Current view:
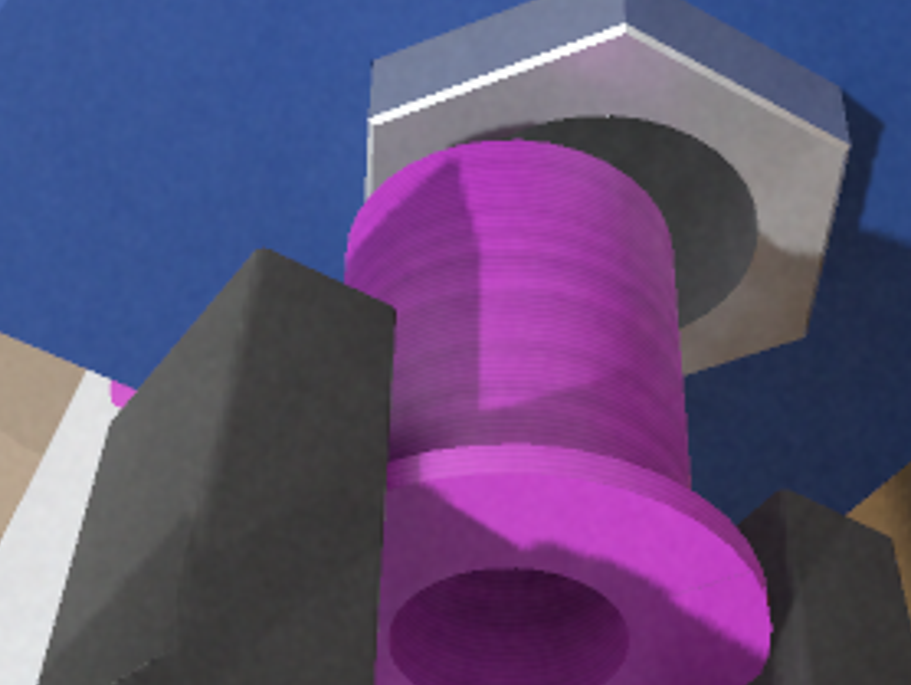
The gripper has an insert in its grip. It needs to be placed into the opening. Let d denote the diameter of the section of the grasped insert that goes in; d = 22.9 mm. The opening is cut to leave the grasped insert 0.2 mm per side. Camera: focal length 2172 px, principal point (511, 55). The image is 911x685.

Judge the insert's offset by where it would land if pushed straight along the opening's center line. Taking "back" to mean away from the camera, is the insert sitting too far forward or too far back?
too far forward
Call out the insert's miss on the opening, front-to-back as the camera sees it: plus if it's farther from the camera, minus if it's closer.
-2.3 mm
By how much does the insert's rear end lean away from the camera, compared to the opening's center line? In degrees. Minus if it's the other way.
0.0
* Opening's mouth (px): (597, 236)
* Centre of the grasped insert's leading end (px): (509, 261)
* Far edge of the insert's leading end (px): (513, 371)
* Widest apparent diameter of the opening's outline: 321 px
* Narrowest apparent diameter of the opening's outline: 230 px
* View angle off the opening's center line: 44.4 degrees
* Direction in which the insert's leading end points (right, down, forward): [0.00, -0.64, 0.77]
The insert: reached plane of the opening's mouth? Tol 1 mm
No
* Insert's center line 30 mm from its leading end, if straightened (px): (508, 620)
